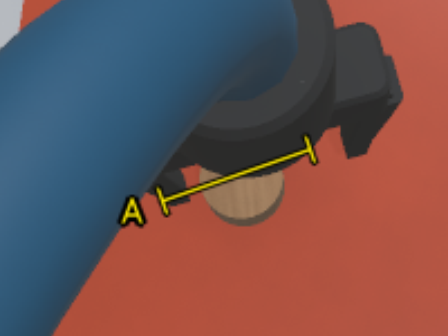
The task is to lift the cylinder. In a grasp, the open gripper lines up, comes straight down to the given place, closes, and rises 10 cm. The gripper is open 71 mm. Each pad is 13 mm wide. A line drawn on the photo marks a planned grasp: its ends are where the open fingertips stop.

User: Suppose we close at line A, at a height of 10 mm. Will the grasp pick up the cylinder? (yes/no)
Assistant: yes
